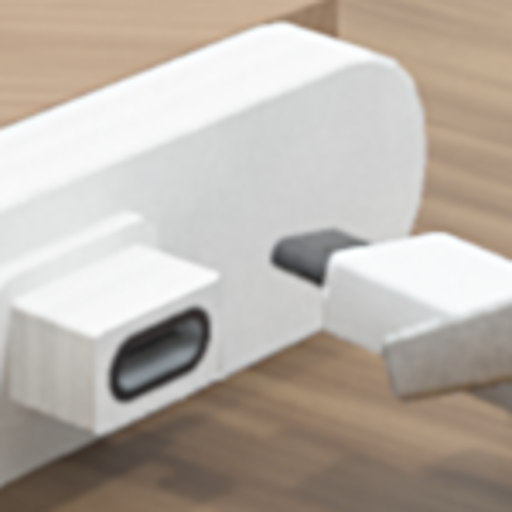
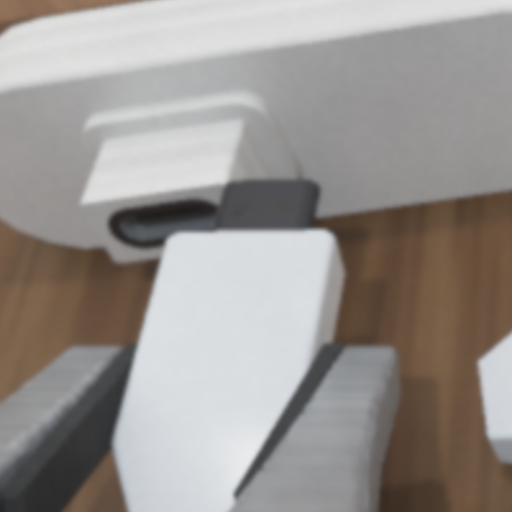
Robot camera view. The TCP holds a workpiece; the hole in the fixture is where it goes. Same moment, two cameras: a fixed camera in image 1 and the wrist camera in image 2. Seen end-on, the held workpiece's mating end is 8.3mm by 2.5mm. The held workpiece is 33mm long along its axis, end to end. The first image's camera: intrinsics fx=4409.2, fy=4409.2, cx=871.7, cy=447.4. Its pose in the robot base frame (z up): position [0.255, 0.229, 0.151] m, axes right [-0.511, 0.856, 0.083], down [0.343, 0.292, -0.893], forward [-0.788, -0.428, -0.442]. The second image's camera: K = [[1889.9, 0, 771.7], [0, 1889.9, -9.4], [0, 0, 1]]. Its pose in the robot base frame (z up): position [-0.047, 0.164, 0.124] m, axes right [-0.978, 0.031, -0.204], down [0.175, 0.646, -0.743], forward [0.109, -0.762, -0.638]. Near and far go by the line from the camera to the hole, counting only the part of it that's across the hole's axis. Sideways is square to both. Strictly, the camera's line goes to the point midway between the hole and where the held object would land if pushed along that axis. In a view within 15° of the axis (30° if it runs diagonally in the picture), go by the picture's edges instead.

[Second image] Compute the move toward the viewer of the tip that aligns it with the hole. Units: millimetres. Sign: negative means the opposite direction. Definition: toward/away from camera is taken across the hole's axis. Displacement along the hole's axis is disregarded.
-11.3

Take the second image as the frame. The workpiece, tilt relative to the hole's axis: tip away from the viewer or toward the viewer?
Toward

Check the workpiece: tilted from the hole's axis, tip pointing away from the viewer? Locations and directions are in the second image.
No

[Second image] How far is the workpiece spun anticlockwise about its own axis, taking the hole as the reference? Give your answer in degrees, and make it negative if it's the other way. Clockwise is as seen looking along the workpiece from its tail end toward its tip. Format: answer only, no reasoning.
-11

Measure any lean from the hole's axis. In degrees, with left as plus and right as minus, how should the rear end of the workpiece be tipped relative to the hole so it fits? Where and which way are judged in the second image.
+2°
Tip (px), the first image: [302, 246]
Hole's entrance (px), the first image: [160, 354]
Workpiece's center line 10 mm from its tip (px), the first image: [410, 293]
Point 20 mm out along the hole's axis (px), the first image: [378, 438]
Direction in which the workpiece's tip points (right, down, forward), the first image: [-0.83, -0.36, 0.42]
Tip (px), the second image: [272, 186]
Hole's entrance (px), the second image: [169, 223]
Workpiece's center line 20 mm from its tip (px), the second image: [227, 384]
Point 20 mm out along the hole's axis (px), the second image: [109, 406]
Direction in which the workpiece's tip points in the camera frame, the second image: [-0.01, -0.70, 0.72]
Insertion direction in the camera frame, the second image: [0.00, -0.65, 0.76]
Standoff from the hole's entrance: 2.7 mm
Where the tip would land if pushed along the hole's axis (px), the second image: [279, 163]
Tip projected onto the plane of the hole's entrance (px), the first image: [273, 236]

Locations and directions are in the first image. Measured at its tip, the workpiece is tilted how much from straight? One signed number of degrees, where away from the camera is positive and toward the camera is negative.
-2°

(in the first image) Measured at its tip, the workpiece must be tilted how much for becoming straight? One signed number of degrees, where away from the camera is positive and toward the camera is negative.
+2°
